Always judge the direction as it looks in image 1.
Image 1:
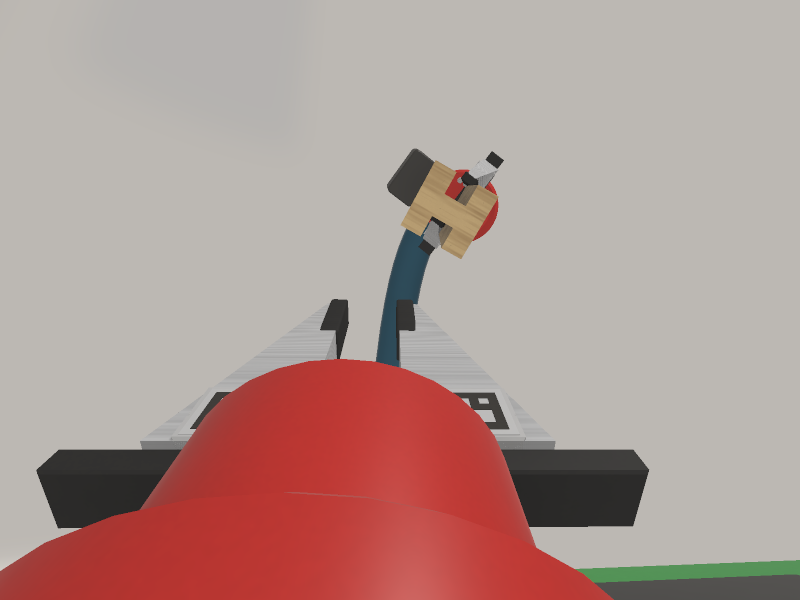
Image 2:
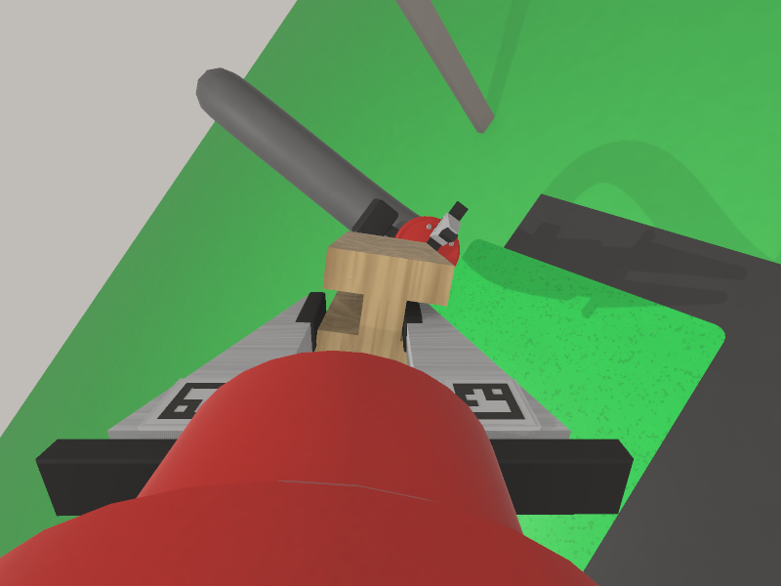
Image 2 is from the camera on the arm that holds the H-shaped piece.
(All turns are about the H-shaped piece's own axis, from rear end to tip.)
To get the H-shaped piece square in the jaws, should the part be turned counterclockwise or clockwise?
clockwise
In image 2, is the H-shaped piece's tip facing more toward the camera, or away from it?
away
